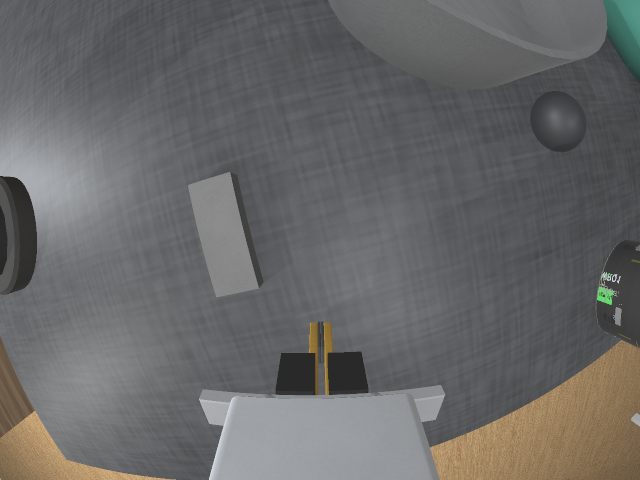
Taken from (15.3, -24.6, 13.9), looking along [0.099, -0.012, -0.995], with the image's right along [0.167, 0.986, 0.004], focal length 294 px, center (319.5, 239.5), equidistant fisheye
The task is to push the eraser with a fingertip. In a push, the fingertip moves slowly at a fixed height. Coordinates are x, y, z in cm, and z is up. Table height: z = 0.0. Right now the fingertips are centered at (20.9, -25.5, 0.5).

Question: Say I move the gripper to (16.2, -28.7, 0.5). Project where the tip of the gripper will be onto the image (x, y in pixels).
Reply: (235, 245)

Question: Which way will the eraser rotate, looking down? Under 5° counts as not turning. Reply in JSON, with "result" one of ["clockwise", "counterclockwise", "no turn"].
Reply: {"result": "clockwise"}
